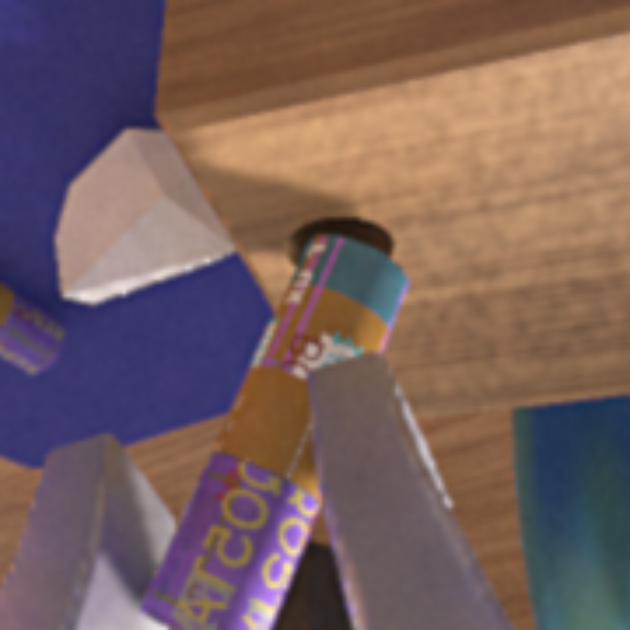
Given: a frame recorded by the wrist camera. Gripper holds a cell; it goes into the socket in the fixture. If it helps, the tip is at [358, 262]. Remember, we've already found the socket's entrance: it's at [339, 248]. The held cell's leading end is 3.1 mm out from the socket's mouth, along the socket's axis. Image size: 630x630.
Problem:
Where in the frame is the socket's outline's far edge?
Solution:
[341, 278]
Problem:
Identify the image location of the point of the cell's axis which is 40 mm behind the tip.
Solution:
[231, 555]
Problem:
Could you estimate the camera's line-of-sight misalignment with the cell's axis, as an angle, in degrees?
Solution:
68.1°
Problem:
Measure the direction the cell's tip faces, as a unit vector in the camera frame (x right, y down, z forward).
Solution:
[0.42, -0.82, 0.39]
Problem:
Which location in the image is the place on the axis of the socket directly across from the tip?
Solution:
[340, 267]
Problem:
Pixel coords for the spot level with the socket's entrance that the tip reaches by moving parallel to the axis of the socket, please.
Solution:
[357, 243]
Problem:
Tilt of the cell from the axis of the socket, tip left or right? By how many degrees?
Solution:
Right, 24.7°
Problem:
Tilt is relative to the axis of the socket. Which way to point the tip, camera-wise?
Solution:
Away from the camera.
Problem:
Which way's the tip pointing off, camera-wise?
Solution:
Toward the camera.
